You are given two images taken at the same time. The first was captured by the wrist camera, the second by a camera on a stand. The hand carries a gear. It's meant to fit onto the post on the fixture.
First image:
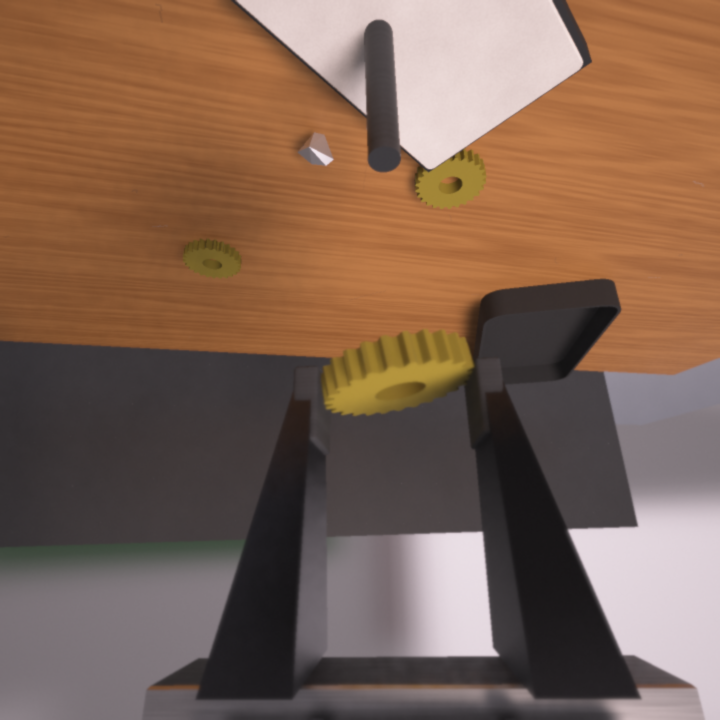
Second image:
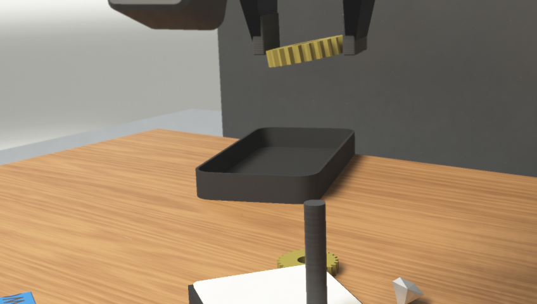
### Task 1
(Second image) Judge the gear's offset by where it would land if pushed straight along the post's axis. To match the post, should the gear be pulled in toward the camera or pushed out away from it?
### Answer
Pushed out
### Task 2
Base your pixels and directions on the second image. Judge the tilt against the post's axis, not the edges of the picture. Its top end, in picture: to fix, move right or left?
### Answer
right
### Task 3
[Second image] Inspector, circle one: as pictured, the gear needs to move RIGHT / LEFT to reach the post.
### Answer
Right
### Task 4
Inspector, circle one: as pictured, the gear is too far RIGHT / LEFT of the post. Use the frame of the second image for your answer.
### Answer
Left
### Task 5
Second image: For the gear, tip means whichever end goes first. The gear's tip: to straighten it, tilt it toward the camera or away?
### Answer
Away, by 3°.
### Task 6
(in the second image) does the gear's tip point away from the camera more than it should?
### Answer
no
